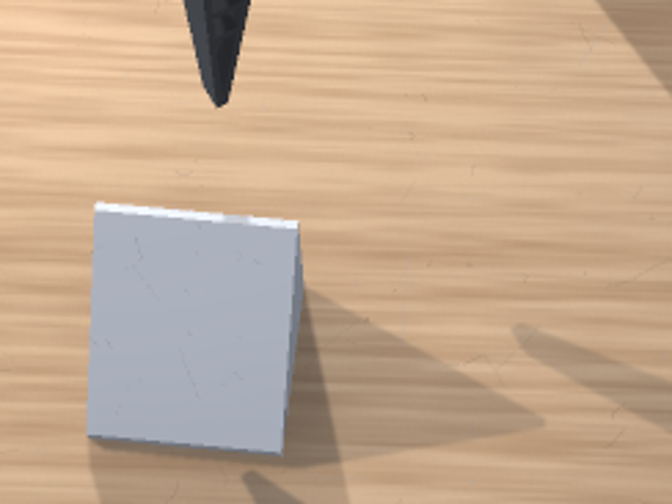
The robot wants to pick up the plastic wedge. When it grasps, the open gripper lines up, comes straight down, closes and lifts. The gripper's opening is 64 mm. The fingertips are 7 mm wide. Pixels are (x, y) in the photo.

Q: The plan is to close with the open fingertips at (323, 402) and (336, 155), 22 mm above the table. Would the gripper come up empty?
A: Yes.
